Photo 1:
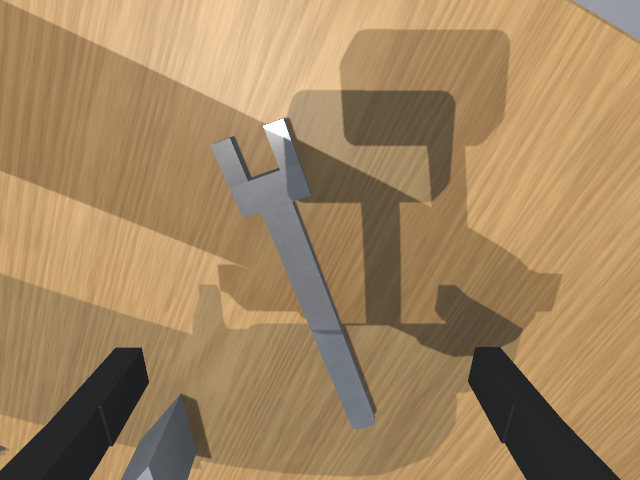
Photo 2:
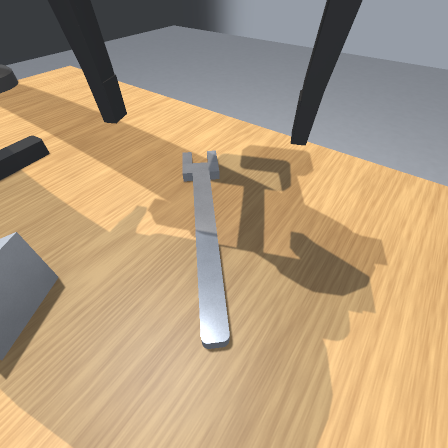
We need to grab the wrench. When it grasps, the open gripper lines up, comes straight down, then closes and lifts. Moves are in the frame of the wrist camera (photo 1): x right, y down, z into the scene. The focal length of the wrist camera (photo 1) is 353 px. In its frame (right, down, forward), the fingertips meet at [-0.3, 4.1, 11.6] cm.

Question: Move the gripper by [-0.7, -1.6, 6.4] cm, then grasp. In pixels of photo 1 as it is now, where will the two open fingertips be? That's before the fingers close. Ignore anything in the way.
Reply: [194, 288] and [403, 289]

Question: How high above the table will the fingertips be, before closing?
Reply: 0.3 cm

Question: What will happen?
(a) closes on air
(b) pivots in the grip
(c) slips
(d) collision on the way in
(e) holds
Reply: e

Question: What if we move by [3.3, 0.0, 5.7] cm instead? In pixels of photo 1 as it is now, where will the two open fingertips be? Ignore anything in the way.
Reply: [272, 323] and [489, 323]

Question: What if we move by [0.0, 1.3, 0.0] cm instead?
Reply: [145, 404] and [471, 402]

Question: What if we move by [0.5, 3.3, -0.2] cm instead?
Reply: [158, 472] and [490, 469]

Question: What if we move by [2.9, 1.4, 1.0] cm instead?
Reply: [240, 395] and [539, 394]

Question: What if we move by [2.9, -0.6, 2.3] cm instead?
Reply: [249, 327] and [519, 327]

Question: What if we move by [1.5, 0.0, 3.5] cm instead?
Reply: [221, 335] and [470, 335]
